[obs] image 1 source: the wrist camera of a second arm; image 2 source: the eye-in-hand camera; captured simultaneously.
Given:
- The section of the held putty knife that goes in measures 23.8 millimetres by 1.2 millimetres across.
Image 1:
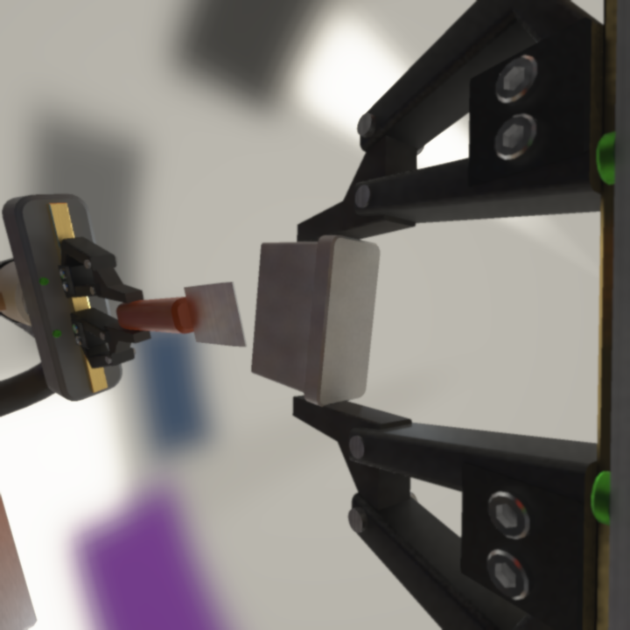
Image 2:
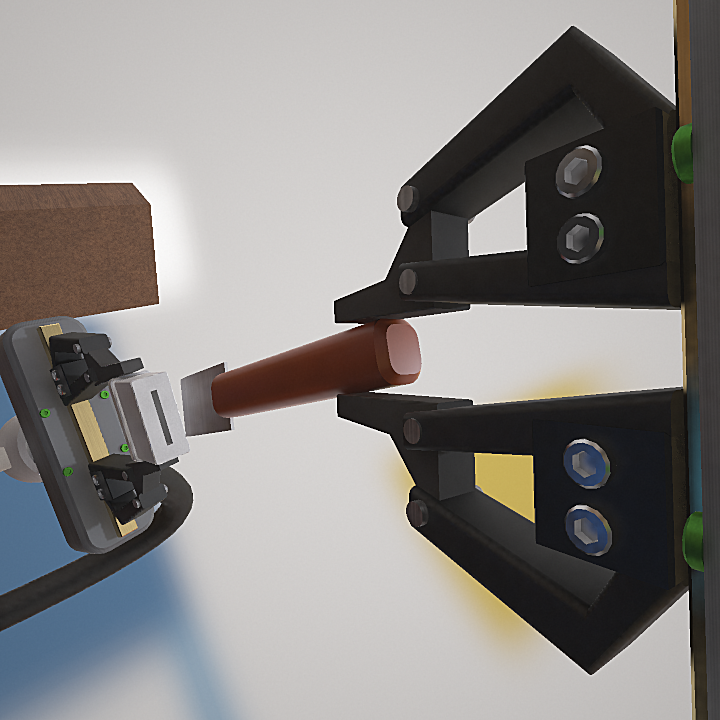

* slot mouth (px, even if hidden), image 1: (276, 309)
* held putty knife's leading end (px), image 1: (239, 314)
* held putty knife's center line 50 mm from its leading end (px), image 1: (180, 314)
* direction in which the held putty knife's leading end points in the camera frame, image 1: [0.67, 0.00, -0.75]
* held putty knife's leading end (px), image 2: (183, 407)
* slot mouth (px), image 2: (161, 417)
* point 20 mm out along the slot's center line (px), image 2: (179, 419)
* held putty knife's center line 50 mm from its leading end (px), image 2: (245, 391)
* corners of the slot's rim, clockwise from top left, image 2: (150, 391), (156, 389), (173, 443), (167, 445)
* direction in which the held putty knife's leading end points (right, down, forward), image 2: [-0.68, 0.18, 0.71]
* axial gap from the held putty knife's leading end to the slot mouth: 22.4 mm
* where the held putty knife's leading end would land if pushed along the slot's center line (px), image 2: (163, 406)
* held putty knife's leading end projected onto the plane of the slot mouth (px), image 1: (280, 323)
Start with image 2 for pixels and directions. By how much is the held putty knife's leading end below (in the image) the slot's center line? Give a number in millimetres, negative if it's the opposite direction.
-5.0
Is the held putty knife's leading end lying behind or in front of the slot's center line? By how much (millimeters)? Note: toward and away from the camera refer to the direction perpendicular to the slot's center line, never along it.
0.0 mm
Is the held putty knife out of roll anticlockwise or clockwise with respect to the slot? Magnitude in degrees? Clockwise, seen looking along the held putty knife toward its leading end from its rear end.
clockwise, 14.1 degrees
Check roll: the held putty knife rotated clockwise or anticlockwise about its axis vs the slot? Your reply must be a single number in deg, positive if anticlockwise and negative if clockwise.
-14.1
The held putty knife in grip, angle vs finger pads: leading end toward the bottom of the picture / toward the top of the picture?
down
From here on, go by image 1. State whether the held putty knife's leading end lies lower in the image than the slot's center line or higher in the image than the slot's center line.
lower
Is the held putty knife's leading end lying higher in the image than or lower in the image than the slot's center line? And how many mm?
lower, 4.1 mm
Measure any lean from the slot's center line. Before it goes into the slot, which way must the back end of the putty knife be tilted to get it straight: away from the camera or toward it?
The back end must be tilted 4.1° toward the camera.
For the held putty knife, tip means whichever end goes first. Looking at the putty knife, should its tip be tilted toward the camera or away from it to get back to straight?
away
